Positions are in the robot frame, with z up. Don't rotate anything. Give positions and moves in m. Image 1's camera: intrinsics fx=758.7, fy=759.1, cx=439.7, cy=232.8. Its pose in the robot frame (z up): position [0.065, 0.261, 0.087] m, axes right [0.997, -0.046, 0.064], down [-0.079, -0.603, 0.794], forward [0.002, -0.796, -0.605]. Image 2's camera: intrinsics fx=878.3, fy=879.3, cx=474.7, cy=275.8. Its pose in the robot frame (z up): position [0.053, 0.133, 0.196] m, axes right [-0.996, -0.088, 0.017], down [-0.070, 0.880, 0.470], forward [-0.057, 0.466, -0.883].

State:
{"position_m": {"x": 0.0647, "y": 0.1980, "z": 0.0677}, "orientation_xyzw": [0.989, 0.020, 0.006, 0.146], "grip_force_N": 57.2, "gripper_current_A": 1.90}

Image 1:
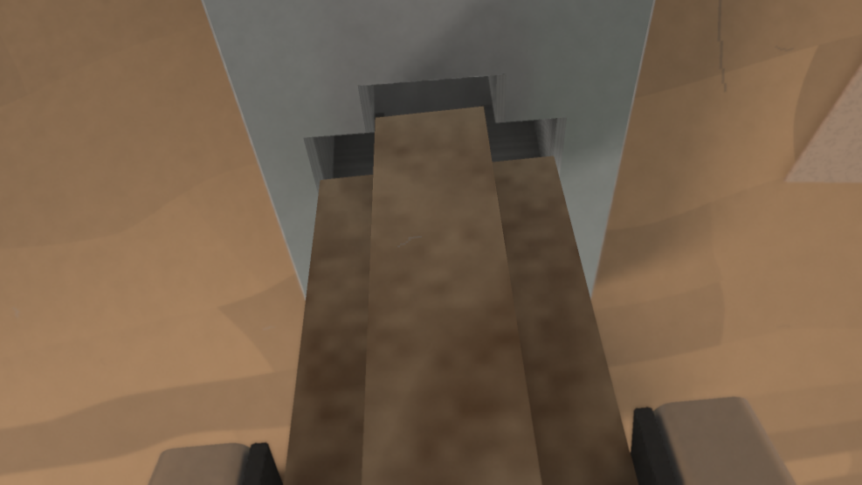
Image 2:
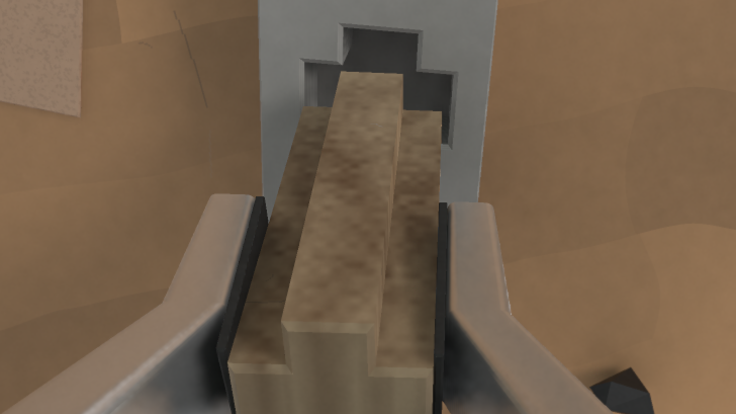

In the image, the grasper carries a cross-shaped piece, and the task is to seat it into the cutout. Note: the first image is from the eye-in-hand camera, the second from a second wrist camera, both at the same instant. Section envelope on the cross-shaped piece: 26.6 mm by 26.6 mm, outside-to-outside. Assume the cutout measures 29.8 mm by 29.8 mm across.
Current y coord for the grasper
0.1980
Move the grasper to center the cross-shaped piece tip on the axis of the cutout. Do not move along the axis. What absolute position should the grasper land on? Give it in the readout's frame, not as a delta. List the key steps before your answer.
Now at {"x": 0.0647, "y": 0.1980, "z": 0.0677}
Move by {"x": 0.0000, "y": -0.0033, "z": 0.0000}
x: 0.0647 + 0.0000 = 0.0647
y: 0.1980 - 0.0033 = 0.1947
z: 0.0677 + 0.0000 = 0.0677
Answer: {"x": 0.0647, "y": 0.1947, "z": 0.0677}
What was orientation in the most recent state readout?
[0.989, 0.020, 0.006, 0.146]
